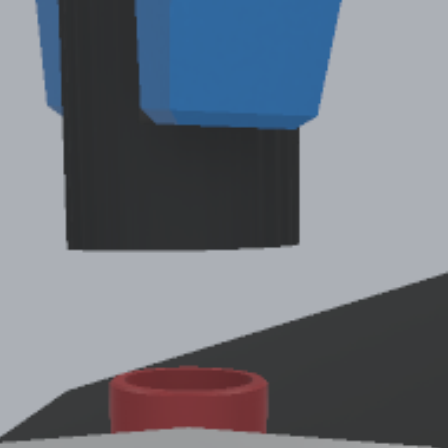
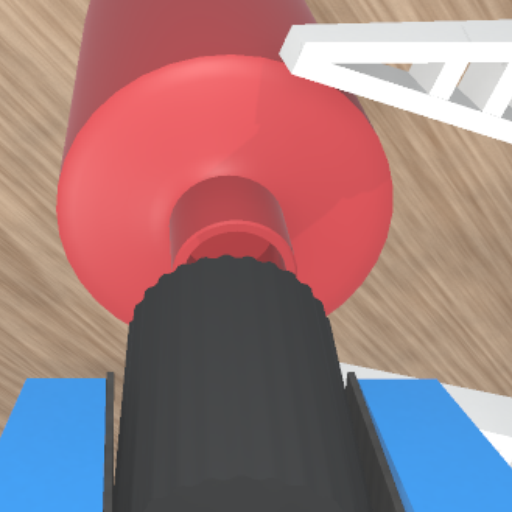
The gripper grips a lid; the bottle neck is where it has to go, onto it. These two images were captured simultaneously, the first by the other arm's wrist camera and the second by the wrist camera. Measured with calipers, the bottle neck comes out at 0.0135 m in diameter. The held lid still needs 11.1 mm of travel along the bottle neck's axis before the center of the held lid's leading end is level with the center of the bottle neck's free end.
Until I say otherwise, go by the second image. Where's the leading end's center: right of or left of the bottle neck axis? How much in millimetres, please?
Left, 1.6 mm
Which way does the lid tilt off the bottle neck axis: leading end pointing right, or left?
Right
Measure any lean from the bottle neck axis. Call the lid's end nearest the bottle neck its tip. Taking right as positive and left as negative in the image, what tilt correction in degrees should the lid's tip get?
-3°
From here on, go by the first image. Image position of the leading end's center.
[182, 246]
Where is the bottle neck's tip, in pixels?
[188, 379]
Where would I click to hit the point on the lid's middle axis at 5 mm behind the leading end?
[181, 185]
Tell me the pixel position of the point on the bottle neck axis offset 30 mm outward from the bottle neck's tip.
[188, 9]
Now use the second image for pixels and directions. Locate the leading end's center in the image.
[229, 341]
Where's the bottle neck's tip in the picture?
[234, 276]
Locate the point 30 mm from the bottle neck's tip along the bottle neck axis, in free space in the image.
[271, 499]
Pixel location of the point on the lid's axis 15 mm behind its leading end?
[236, 460]
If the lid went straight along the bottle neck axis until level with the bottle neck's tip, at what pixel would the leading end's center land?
[219, 275]
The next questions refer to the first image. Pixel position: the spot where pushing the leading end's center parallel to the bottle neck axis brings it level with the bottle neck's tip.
[183, 376]
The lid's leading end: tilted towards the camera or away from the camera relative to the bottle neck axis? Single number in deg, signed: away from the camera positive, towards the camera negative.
-3
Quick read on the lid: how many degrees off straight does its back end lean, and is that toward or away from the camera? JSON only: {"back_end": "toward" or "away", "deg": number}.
{"back_end": "away", "deg": 3}
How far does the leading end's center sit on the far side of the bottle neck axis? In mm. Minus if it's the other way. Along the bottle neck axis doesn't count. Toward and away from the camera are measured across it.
1.5
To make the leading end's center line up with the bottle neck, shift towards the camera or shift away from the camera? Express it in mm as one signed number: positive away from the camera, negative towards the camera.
-1.5
